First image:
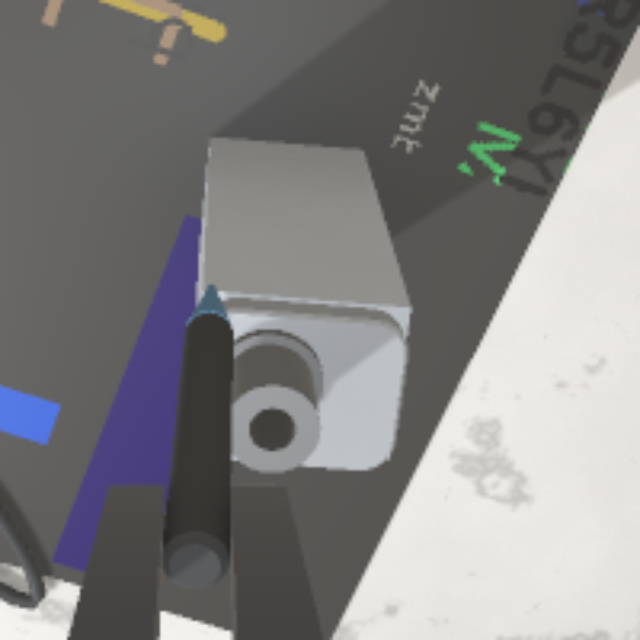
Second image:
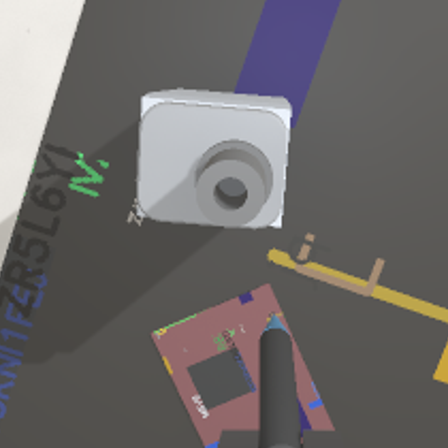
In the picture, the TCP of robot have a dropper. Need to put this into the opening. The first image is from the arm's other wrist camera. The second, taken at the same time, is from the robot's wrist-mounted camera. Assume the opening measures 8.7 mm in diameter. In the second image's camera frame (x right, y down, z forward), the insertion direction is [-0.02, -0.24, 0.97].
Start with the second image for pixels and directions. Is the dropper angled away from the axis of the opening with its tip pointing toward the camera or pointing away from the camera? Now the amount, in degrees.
Away, 2°
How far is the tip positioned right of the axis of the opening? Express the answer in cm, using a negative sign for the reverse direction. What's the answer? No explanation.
1.42
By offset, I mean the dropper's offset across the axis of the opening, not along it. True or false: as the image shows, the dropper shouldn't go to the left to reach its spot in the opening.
False
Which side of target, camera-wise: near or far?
Far.
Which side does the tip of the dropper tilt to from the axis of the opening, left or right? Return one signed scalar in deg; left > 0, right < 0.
1
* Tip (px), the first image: (211, 288)
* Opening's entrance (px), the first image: (272, 429)
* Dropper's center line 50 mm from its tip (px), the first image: (202, 445)
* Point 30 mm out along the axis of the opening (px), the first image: (280, 522)
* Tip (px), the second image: (274, 317)
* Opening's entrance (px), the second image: (230, 193)
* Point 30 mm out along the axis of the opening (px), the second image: (223, 223)
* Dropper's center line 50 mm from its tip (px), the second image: (278, 402)
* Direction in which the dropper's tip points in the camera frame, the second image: [-0.04, -0.21, 0.98]
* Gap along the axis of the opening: 0.75 cm
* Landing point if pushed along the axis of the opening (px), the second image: (274, 307)
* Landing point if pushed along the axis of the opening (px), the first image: (212, 272)
